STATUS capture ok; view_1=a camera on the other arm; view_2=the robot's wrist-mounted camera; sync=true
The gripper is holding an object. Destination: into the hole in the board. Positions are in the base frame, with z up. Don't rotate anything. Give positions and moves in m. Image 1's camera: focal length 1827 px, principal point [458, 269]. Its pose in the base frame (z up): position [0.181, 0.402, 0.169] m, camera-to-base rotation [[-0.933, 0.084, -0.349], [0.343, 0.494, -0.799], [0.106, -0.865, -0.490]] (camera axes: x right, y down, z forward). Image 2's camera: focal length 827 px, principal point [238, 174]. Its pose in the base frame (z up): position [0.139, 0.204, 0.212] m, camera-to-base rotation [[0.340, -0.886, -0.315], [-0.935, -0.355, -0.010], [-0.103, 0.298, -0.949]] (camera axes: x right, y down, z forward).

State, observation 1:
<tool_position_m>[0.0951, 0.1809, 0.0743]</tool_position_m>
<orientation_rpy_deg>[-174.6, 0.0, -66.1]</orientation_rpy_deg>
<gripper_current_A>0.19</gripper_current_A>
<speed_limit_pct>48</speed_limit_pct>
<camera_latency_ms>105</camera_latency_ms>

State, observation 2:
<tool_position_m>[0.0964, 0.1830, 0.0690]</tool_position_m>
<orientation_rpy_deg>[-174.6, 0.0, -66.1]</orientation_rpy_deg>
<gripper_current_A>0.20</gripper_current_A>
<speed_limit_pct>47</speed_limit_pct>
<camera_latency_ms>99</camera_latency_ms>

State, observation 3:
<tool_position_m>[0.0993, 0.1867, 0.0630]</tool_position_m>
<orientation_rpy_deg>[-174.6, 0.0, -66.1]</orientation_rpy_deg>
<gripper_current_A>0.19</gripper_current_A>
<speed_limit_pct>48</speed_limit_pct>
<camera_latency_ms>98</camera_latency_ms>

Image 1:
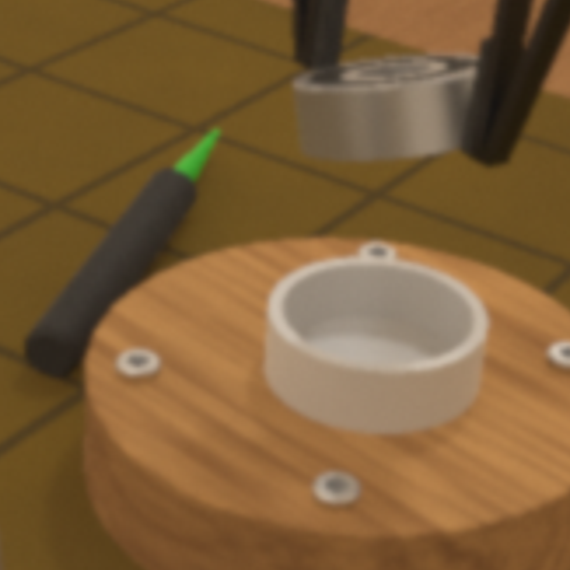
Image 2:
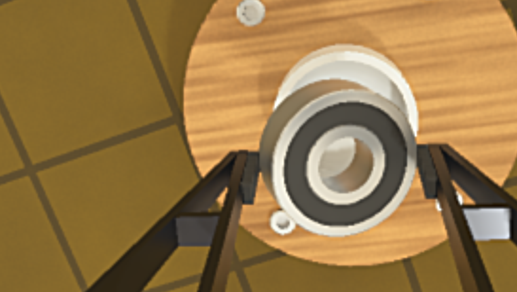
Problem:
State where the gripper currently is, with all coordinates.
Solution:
[0.0993, 0.1867, 0.0630]
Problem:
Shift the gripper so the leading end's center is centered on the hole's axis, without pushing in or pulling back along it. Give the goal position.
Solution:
[0.0985, 0.1826, 0.0630]
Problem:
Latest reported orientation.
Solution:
[-174.6, 0.0, -66.1]
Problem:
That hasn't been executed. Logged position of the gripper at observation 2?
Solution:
[0.0964, 0.1830, 0.0690]
